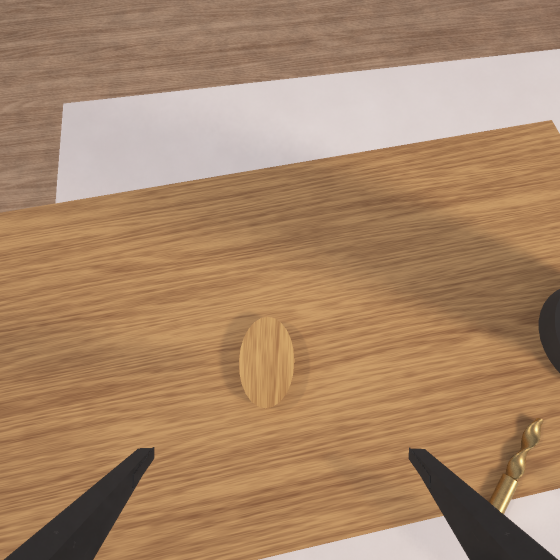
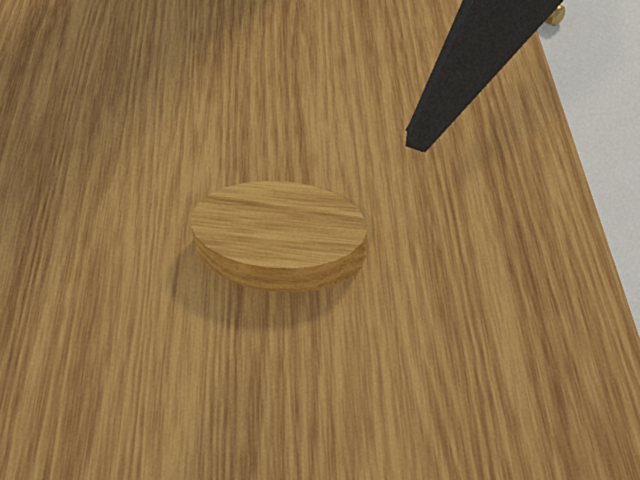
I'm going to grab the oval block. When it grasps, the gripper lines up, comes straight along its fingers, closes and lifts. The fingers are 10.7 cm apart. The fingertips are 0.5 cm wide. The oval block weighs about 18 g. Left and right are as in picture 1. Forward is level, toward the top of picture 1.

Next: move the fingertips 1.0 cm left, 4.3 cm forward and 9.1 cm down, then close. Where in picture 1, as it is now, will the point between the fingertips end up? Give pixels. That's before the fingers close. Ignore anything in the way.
(267, 367)

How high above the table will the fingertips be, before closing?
1.7 cm

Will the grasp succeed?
No.
